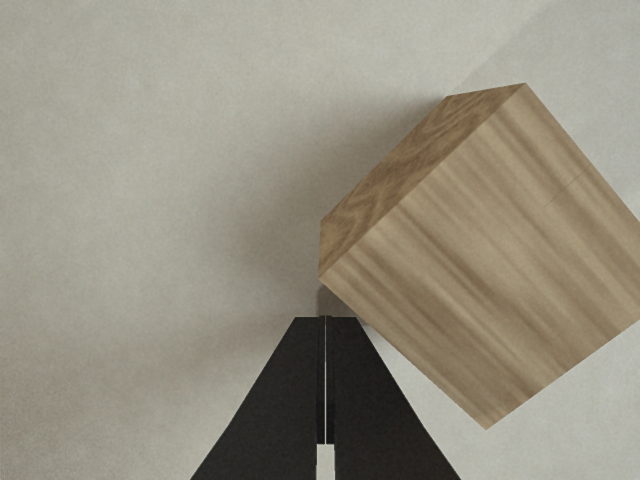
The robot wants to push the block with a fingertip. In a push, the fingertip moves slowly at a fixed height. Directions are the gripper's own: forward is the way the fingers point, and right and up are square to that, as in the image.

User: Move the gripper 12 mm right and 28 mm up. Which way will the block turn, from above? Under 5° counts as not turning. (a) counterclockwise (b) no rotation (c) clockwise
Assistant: c

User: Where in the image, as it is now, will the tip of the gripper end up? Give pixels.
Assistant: [369, 244]

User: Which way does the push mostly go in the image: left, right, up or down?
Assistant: up

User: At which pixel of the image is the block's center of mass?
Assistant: [464, 245]

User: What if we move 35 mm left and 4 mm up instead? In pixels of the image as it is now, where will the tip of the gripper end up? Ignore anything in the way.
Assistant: [212, 320]
